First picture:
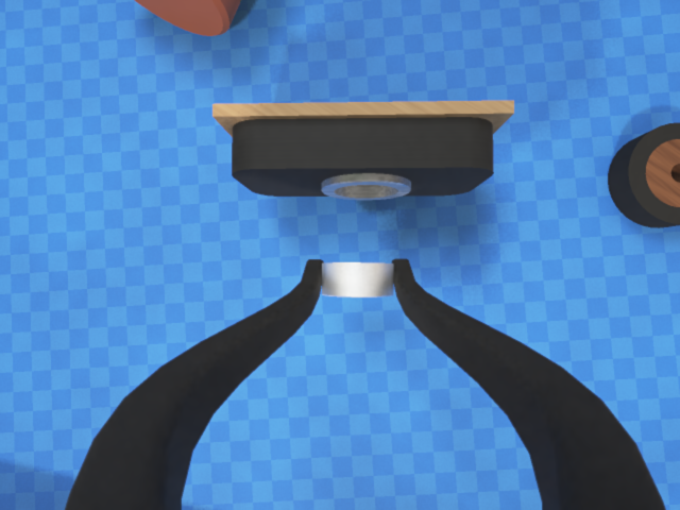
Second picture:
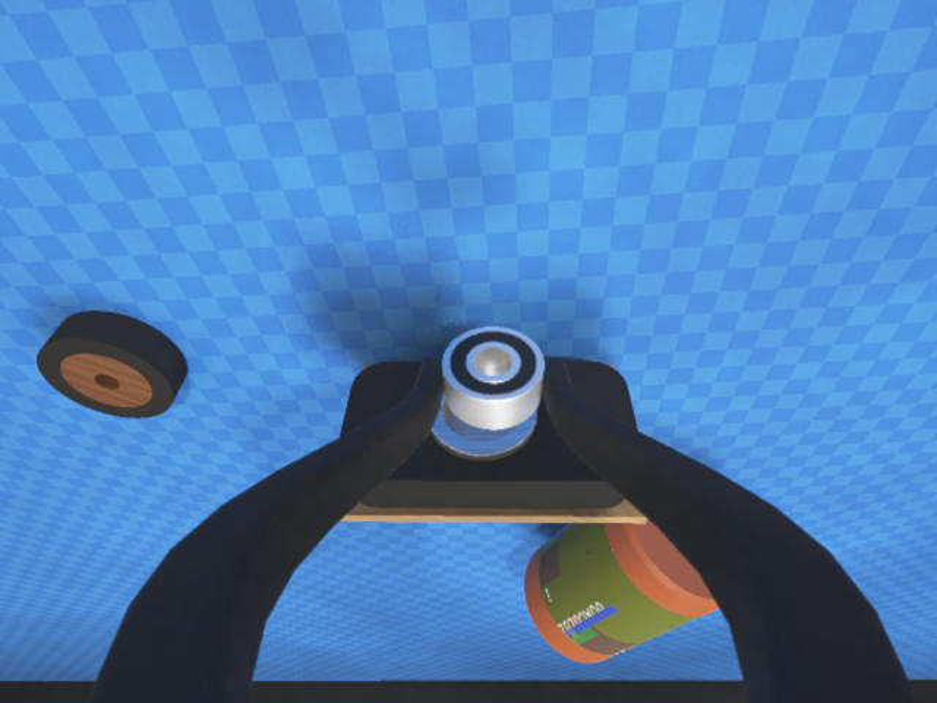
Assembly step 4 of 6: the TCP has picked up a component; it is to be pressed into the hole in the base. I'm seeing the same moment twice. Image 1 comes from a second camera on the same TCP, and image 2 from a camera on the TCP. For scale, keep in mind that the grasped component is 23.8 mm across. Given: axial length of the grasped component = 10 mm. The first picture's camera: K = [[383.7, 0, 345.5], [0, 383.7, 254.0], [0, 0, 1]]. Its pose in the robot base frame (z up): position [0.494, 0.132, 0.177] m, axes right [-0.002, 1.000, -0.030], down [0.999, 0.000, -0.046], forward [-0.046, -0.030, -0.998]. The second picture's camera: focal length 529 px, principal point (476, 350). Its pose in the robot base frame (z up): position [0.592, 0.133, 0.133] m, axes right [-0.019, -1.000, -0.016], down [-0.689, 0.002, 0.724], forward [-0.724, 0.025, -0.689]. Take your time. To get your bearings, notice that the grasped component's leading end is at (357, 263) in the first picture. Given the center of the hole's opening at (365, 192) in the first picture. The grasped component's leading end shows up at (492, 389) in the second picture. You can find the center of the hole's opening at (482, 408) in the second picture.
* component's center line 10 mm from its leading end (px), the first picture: (357, 293)
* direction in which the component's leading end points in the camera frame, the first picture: [0.01, -1.00, 0.05]
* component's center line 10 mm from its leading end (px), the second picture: (493, 362)
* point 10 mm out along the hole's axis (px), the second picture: (481, 387)
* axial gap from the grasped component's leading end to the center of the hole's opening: 27.2 mm
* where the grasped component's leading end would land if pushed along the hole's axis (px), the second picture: (492, 450)
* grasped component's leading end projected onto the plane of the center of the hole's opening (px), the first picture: (357, 182)
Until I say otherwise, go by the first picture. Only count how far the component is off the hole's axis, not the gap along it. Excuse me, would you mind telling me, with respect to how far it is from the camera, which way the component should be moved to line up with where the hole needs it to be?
Farther from the camera
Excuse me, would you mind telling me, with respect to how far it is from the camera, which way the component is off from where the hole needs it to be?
Too near the camera
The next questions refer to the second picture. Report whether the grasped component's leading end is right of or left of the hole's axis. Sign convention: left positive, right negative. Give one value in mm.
-2.9
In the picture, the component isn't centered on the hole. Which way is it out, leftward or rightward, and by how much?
Rightward, 2.9 mm
